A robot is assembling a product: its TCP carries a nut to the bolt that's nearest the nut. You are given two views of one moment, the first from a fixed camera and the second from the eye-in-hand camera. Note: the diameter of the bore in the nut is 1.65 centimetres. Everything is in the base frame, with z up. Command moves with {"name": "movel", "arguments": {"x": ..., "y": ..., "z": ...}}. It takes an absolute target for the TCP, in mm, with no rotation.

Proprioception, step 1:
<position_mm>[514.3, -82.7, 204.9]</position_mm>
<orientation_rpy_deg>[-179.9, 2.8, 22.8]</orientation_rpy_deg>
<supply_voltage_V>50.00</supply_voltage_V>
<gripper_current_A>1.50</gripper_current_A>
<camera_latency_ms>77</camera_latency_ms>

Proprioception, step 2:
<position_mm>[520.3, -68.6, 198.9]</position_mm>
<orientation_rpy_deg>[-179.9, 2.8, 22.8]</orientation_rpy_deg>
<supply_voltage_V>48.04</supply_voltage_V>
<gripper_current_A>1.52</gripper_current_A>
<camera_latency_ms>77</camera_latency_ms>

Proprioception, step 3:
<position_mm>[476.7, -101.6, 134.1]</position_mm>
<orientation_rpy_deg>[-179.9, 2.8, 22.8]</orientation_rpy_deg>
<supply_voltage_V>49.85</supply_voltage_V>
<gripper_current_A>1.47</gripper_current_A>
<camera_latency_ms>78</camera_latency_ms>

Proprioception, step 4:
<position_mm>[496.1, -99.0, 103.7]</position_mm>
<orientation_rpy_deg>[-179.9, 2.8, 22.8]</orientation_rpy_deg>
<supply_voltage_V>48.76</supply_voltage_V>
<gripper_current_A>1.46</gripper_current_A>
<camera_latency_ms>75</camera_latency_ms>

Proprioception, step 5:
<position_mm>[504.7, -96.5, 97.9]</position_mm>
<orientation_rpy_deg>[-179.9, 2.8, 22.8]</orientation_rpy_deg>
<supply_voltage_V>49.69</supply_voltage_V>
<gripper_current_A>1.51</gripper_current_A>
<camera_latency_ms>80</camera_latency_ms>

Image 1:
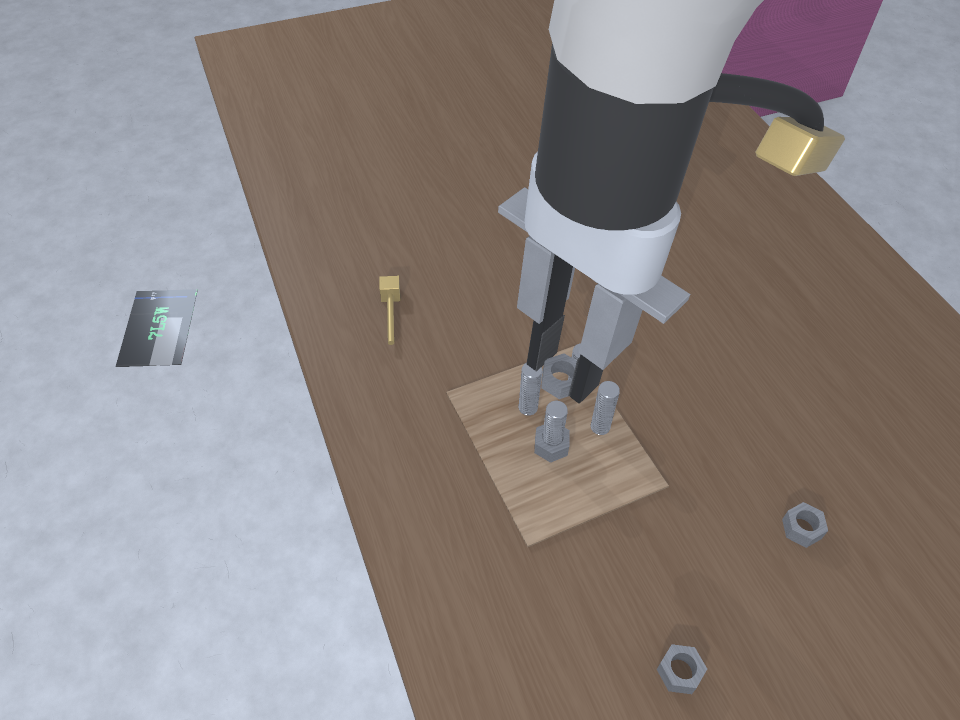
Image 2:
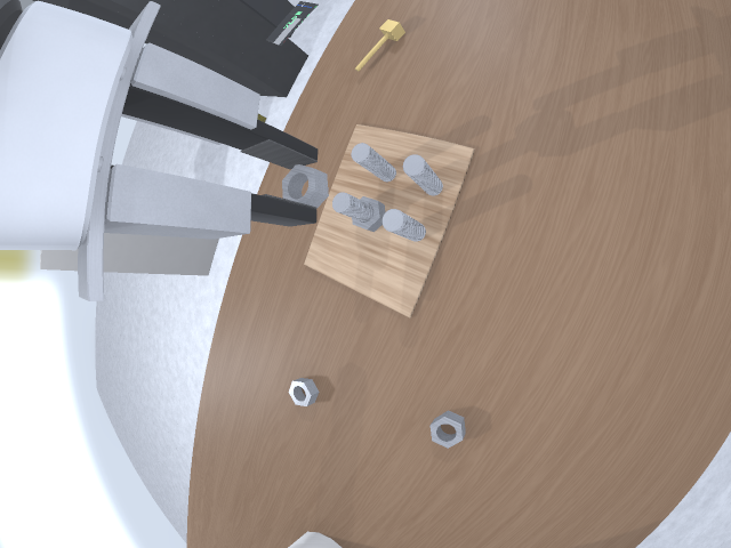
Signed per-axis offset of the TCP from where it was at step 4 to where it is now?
[8.6, 2.5, -5.8]
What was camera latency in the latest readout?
80 ms
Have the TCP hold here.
{"name": "movel", "arguments": {"x": 504.7, "y": -96.5, "z": 97.9}}
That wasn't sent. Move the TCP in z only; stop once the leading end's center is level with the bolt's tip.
{"name": "movel", "arguments": {"x": 504.7, "y": -96.5, "z": 64.4}}
